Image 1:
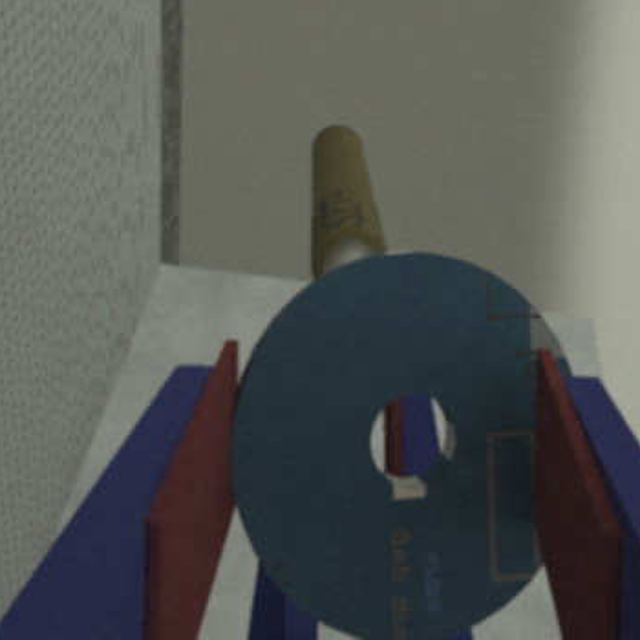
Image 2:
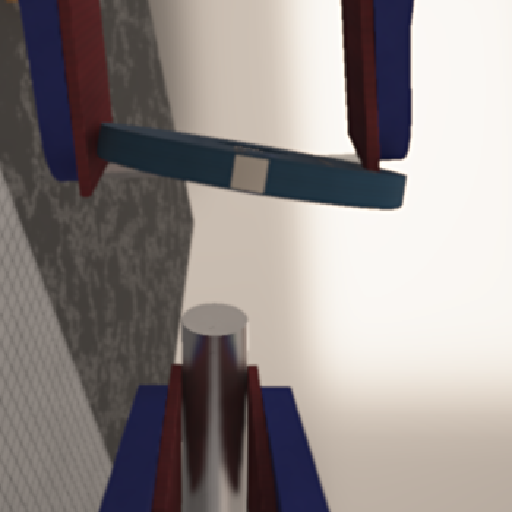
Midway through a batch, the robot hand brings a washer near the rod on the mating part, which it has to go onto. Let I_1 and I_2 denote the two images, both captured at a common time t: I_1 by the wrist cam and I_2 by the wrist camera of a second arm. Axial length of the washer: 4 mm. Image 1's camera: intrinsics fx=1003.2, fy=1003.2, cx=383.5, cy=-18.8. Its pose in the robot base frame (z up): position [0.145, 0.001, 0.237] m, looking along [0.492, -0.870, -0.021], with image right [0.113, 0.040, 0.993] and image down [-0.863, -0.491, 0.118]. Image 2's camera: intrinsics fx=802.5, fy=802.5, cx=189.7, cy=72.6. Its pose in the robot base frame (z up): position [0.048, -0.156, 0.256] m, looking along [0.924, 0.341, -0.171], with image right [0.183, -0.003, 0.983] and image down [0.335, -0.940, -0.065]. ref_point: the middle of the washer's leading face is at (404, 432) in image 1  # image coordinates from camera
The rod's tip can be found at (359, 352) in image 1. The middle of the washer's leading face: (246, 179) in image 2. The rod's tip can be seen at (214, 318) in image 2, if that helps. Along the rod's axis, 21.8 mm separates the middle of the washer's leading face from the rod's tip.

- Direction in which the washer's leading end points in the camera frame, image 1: [-0.22, 0.21, 0.95]
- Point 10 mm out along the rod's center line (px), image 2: (214, 254)
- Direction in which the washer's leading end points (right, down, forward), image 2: [-0.16, 0.99, -0.04]
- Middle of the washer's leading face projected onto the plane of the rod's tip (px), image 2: (245, 323)
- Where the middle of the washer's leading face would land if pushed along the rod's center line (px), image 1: (391, 359)
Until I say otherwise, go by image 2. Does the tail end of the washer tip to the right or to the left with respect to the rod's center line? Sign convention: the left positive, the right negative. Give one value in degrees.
-9
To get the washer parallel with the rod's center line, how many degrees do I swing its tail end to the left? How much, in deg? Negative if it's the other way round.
+9
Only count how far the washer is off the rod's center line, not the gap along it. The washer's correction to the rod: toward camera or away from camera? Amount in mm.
Away from camera, 1.1 mm.
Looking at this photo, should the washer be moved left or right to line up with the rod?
It should be moved left.
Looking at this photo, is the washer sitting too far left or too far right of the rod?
It's sitting too far right.
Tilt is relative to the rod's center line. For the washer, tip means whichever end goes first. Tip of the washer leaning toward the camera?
Yes
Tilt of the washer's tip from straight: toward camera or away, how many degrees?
Toward, 14°
